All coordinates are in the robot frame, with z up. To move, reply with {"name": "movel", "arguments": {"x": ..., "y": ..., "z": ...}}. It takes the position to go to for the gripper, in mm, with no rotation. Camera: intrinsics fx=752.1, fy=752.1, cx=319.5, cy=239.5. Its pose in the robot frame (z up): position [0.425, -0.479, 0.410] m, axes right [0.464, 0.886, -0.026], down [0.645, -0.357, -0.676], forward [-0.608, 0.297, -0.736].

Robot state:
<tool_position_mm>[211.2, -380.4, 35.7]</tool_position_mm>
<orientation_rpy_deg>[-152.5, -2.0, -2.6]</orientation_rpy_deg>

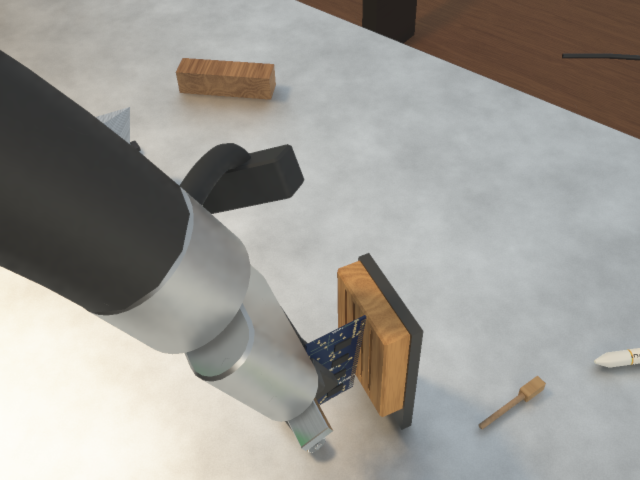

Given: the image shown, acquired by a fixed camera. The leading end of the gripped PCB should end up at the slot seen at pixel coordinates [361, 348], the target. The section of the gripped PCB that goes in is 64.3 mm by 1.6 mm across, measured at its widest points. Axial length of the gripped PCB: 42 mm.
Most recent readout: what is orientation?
[-152.5, -2.0, -2.6]
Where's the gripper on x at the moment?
211.2 mm
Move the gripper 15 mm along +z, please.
{"name": "movel", "arguments": {"x": 211.2, "y": -380.4, "z": 50.7}}
